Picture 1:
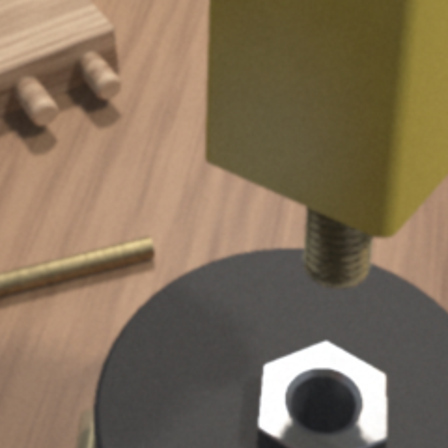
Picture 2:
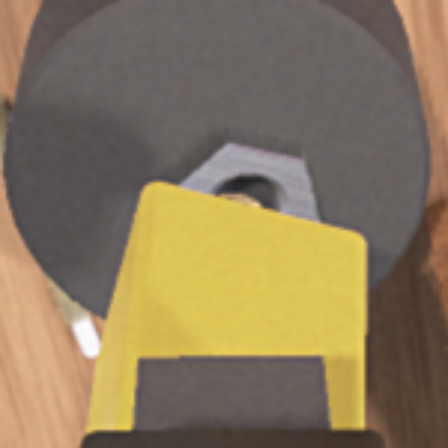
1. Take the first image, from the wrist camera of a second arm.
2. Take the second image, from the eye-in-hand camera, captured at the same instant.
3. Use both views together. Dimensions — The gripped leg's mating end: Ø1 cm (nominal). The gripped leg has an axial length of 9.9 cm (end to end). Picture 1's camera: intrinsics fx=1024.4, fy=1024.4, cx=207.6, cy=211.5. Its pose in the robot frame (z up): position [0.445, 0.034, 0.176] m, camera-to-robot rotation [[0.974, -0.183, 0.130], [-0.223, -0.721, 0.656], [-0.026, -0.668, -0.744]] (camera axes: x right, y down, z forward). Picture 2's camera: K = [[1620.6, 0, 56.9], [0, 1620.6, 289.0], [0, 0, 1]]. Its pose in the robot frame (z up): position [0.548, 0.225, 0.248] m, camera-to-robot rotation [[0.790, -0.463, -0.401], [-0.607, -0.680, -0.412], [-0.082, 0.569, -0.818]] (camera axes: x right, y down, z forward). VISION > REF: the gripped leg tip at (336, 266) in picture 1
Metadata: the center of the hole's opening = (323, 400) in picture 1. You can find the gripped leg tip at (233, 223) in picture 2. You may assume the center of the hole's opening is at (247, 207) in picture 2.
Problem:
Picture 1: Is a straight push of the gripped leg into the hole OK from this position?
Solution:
Not yet. Swing the gripped leg's back end 7° to the near side, pivoting on its tip. Move the gripped leg 1.04 cm to the near side. Then slide it straight in.
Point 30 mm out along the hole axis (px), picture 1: (336, 282)
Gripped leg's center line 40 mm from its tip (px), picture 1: (355, 34)
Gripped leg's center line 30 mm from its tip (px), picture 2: (225, 331)
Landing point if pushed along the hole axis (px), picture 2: (232, 149)
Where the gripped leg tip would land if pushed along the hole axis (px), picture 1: (327, 345)
